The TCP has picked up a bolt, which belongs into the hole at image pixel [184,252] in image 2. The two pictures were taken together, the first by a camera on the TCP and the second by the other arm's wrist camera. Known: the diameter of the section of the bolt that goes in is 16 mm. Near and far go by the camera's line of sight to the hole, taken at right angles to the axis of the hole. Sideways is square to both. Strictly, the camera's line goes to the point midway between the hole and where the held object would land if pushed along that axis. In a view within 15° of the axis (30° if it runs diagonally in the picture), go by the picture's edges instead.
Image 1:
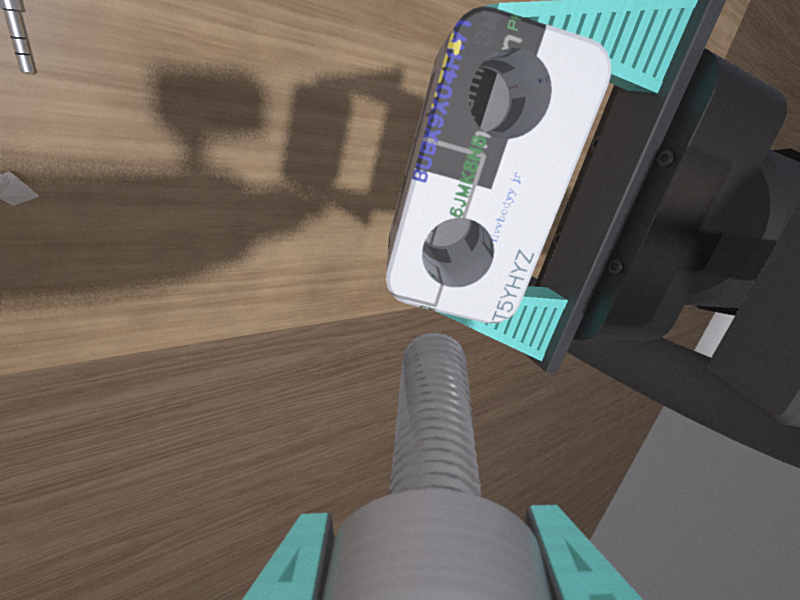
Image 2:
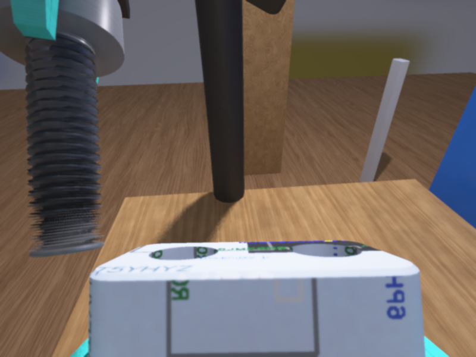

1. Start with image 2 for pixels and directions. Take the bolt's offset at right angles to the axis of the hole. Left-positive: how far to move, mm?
-26.1 mm

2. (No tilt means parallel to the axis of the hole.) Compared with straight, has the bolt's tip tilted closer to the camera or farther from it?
Closer to the camera.

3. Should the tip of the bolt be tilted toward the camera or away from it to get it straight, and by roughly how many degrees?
Away from the camera, 5°

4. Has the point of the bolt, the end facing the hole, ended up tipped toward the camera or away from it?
Toward the camera

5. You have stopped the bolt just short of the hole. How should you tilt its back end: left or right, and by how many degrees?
Right, 4°

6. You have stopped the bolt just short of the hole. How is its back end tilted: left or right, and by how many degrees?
Left, 4°
